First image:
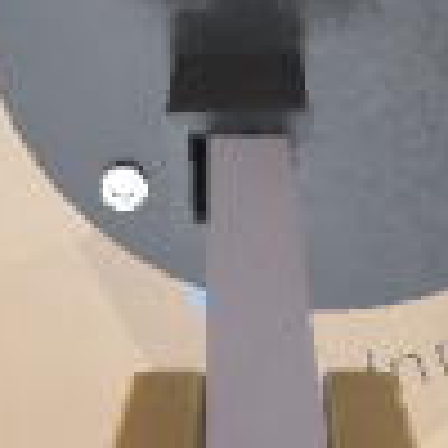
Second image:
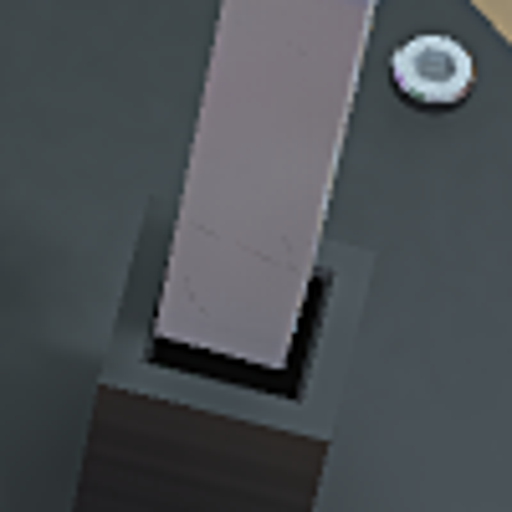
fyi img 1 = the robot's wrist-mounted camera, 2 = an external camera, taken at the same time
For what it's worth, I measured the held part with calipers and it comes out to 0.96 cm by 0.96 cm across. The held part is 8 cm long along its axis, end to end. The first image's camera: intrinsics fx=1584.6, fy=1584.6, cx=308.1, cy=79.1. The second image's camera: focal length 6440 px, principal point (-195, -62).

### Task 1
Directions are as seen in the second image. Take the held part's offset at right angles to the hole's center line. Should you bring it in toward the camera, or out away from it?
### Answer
In toward the camera

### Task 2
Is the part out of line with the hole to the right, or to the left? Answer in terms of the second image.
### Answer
left
